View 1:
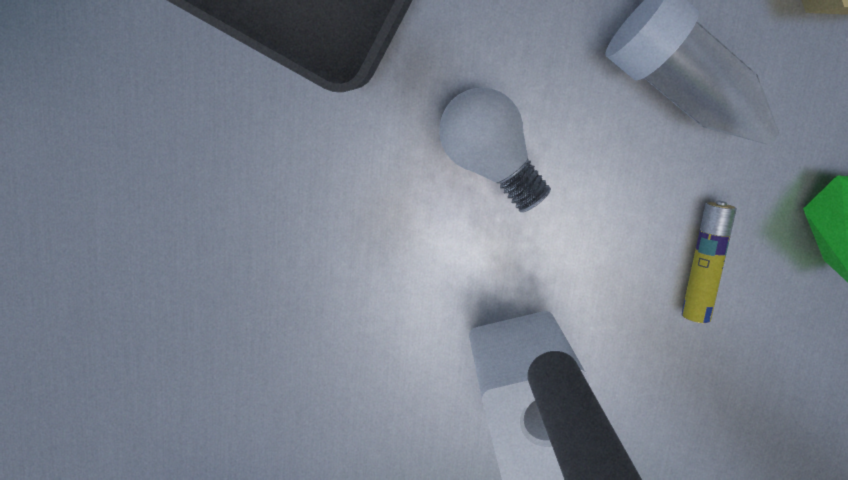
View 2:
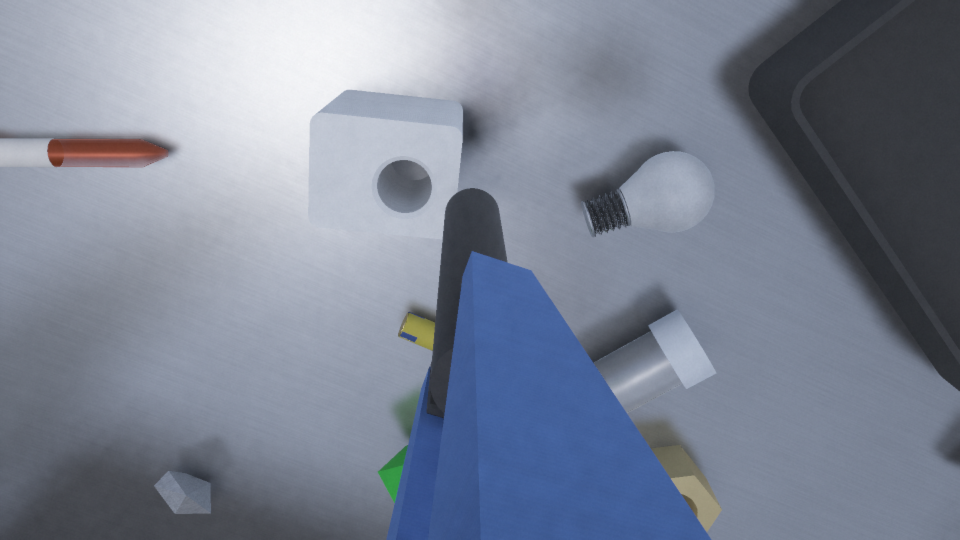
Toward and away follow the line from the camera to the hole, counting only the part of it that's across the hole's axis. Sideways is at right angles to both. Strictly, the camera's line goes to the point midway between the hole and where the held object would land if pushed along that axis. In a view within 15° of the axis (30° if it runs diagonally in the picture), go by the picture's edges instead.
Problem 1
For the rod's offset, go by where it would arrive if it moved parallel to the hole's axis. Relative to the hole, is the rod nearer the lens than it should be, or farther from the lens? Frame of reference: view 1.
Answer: Nearer
